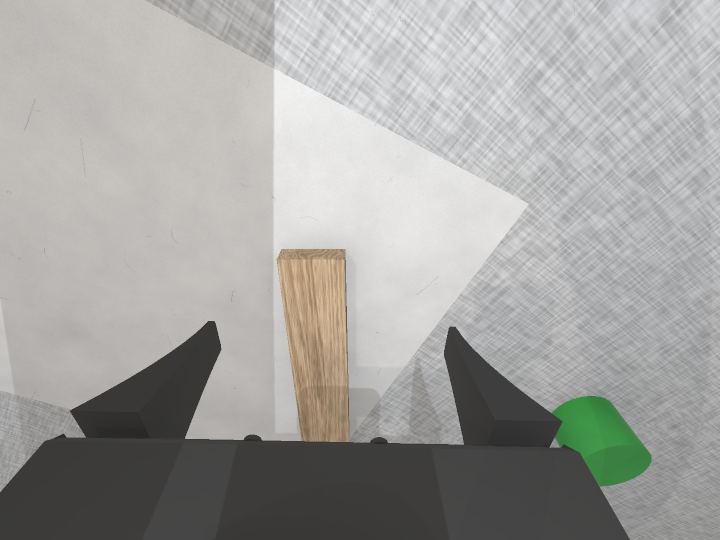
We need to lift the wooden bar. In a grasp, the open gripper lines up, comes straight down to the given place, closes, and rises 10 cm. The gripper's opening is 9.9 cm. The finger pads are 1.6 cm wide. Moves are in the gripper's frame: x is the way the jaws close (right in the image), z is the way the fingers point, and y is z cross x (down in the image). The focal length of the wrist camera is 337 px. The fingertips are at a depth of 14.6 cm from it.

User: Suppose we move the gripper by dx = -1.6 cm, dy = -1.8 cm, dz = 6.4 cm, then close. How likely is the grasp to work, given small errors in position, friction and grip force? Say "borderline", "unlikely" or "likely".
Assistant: borderline

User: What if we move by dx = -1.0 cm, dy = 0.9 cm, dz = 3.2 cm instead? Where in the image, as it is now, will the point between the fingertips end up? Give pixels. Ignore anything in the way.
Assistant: [319, 308]
